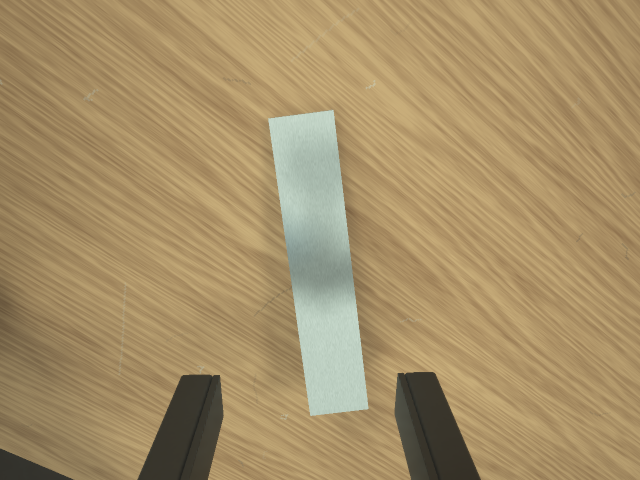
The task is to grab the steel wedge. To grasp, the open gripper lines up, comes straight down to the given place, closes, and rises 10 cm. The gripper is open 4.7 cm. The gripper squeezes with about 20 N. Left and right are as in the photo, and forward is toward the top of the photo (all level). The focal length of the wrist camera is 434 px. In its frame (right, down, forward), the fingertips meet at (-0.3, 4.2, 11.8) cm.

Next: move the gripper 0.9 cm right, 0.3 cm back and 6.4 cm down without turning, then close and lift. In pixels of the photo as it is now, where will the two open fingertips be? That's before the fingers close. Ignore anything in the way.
(273, 294) and (386, 293)

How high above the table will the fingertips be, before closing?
0.6 cm

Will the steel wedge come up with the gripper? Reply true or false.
true

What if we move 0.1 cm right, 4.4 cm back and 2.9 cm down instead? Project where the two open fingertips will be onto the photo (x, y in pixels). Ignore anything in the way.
(248, 438) and (376, 436)

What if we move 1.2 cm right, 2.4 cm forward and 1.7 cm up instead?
(256, 358) and (473, 356)
